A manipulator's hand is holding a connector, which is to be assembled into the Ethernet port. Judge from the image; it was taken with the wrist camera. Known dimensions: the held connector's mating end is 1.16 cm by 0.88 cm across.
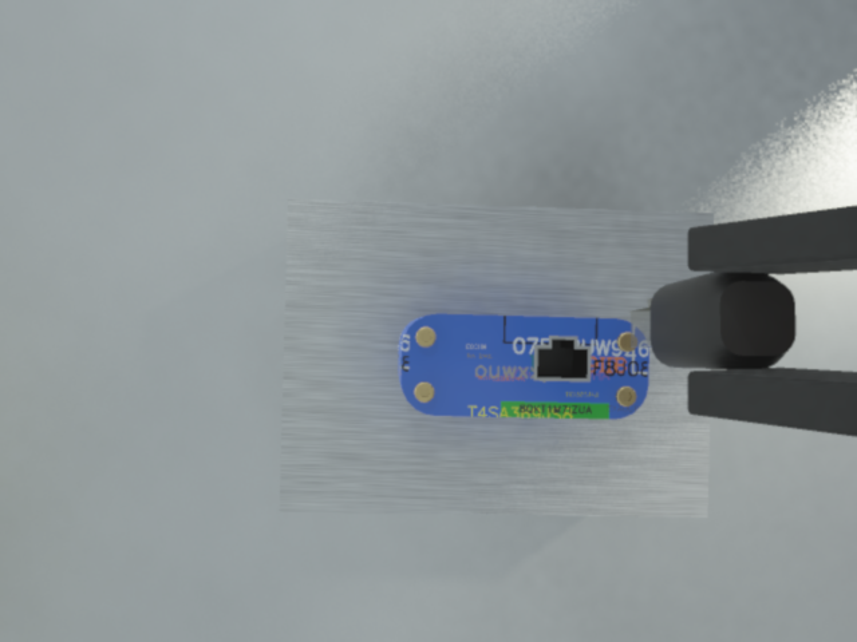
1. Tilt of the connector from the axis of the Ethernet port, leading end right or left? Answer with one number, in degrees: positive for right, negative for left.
0

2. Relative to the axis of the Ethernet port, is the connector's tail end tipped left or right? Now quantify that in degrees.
0°

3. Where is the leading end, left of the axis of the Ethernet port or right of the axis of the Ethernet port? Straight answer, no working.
Right

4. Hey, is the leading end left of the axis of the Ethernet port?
No
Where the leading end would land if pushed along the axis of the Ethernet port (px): (603, 329)

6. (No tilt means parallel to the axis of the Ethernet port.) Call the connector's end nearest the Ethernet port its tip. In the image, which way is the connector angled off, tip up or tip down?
Tip down

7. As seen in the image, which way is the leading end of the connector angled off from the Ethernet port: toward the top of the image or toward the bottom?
bottom
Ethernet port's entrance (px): (562, 363)
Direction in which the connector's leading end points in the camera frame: [-0.06, 0.05, 1.00]

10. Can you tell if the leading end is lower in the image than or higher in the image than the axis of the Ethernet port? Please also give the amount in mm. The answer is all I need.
Higher, 8.0 mm

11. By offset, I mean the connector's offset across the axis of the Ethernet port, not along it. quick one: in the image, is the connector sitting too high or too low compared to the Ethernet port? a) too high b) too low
a
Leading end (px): (660, 328)

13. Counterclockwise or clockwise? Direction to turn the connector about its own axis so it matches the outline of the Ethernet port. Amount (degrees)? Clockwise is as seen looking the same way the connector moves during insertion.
Clockwise, 1°

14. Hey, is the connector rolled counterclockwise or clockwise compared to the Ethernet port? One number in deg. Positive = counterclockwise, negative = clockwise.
+1
